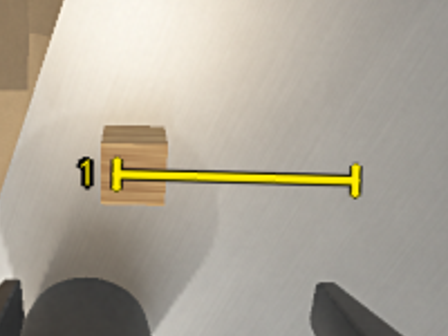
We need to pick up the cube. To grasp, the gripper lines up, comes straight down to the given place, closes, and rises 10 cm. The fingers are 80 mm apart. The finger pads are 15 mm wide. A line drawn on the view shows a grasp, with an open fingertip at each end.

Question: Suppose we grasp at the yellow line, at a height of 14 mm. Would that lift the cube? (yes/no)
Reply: no
